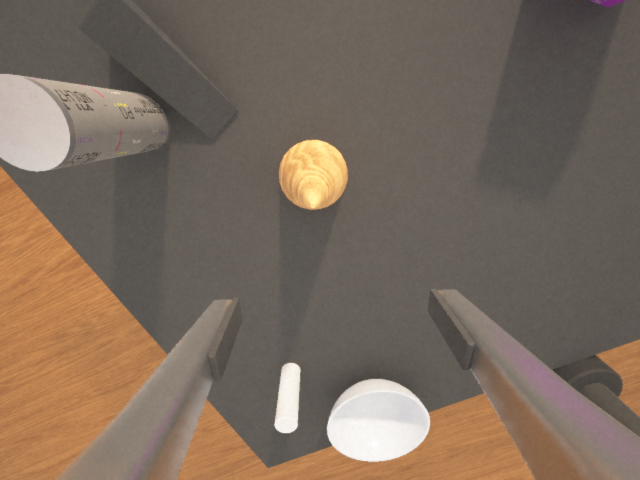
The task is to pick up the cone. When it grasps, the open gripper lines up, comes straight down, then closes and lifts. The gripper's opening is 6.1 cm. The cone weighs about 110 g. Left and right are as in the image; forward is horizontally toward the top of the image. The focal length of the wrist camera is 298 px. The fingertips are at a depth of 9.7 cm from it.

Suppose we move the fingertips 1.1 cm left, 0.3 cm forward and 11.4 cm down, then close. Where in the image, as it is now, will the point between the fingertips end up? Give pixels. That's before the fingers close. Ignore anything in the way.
[308, 203]

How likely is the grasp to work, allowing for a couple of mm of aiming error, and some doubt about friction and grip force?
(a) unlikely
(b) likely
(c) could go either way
a

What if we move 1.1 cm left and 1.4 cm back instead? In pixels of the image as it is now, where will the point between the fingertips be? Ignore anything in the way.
[302, 338]

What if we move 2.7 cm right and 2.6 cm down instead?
[397, 266]

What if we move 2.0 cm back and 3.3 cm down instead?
[329, 300]

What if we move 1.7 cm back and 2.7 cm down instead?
[330, 301]

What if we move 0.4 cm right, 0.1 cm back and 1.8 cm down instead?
[342, 279]

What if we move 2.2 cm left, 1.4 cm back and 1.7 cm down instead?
[275, 309]

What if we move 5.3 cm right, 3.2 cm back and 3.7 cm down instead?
[438, 316]
